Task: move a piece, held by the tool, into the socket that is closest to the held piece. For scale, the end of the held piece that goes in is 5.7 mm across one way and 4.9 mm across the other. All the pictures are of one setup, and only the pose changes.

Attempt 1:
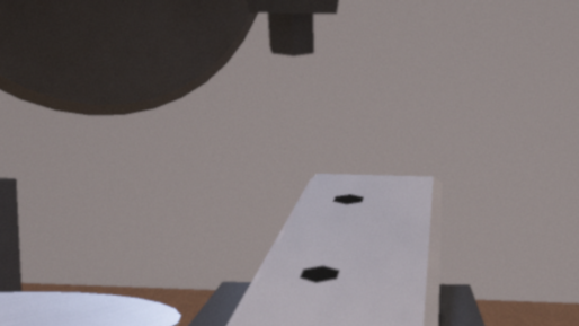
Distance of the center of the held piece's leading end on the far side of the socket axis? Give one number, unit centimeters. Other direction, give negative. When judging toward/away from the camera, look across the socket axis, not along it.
-0.36
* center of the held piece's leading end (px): [291, 51]
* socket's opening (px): [319, 274]

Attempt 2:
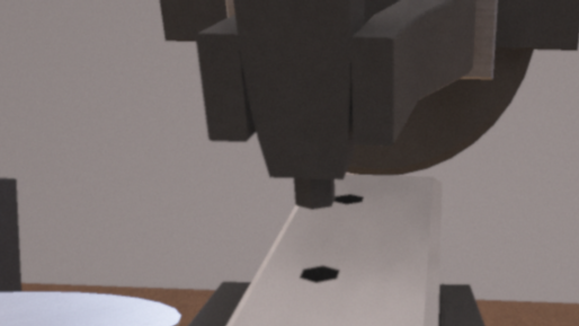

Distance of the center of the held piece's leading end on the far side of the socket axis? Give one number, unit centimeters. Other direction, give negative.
0.00
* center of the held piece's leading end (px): [315, 203]
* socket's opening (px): [319, 274]

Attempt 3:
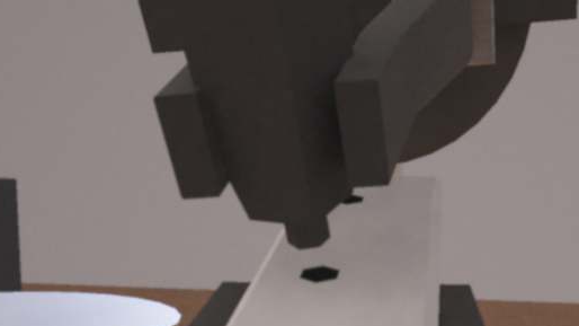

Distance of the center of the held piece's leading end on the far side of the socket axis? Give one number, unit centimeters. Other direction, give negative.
-0.39
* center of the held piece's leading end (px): [309, 240]
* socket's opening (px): [319, 274]

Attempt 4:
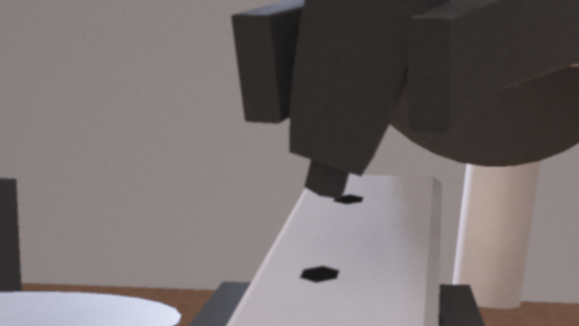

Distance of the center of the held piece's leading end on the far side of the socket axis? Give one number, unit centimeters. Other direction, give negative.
-0.14
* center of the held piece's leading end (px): [324, 190]
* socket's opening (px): [319, 274]

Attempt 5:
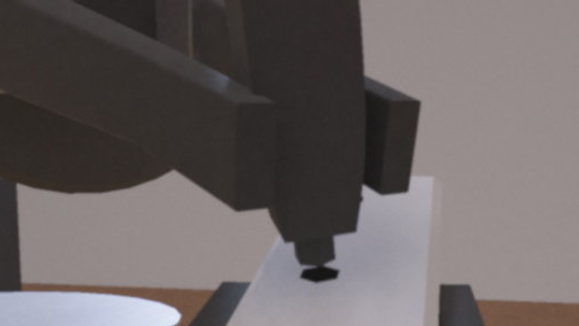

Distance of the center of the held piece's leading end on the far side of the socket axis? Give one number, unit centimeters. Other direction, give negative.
-0.28
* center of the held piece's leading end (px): [315, 259]
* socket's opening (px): [319, 274]

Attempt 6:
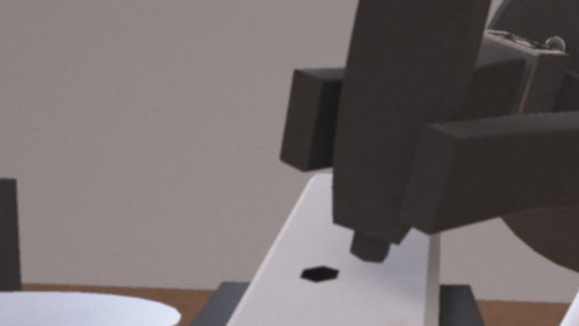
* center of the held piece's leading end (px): [368, 254]
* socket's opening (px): [319, 274]

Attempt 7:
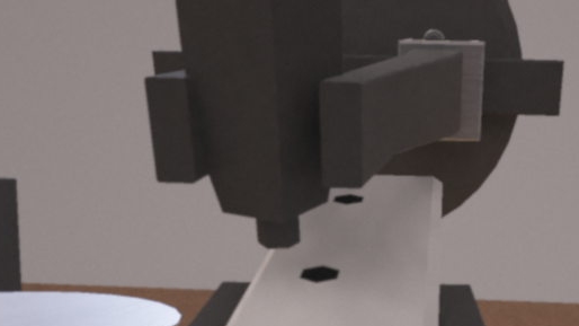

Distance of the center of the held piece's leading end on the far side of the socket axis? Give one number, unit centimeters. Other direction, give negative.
-0.14
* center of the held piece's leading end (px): [279, 243]
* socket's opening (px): [319, 274]

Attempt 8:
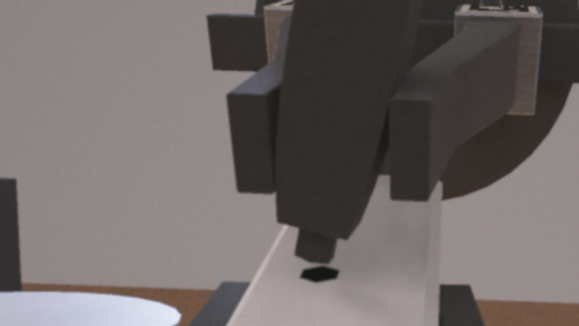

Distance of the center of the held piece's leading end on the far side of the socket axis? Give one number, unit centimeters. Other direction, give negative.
-0.22
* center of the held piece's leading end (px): [314, 257]
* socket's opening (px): [319, 274]
